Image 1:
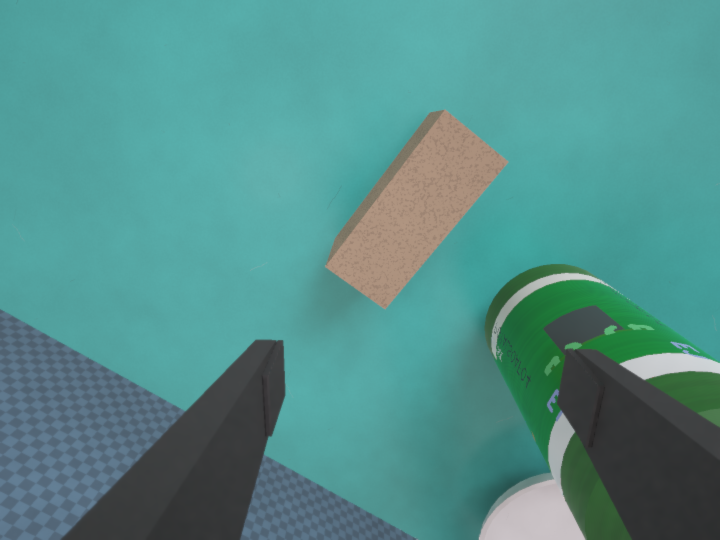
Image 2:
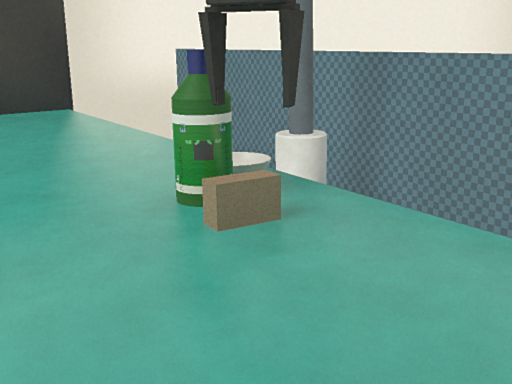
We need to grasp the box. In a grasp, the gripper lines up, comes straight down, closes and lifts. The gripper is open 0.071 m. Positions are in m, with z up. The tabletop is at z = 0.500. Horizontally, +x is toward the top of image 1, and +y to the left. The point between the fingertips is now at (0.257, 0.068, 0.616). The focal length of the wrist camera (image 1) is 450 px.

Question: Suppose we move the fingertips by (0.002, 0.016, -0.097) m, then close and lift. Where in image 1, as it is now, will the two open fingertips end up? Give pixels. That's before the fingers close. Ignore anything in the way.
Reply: (289, 254) and (442, 258)

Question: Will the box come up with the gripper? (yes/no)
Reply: yes

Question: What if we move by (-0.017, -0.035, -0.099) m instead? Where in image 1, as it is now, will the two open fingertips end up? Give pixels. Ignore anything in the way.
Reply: (399, 294) and (549, 298)

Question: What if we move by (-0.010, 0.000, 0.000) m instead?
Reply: (286, 400) and (555, 409)

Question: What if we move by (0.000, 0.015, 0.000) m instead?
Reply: (226, 366) and (500, 375)

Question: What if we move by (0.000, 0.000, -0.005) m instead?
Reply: (288, 358) and (554, 366)

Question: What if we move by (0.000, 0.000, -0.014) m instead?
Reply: (294, 342) and (541, 349)
